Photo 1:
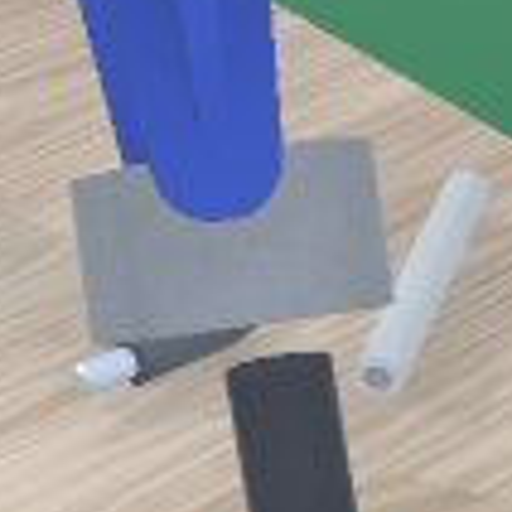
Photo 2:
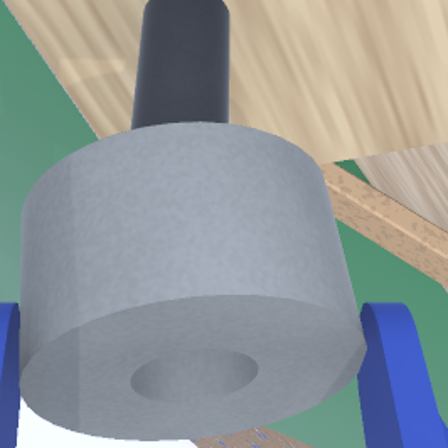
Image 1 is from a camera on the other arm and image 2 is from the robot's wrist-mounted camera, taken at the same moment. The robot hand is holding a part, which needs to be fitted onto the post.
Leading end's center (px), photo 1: (242, 325)
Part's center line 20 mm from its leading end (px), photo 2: (193, 364)
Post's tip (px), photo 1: (277, 365)

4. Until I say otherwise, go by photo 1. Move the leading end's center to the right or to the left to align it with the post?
Right

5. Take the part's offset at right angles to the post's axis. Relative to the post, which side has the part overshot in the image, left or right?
Left
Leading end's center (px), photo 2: (175, 211)
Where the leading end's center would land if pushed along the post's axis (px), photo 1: (250, 370)
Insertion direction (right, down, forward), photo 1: [0.18, 0.97, 0.16]
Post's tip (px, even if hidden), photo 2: (175, 189)

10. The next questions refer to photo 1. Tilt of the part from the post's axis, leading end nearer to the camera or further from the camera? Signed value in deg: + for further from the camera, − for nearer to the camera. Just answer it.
-9
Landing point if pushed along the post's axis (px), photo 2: (177, 173)
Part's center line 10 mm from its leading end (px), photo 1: (231, 248)

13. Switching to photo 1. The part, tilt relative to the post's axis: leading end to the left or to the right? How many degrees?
Left, 2 deg

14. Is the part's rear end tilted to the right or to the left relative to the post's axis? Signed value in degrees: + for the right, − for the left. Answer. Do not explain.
2
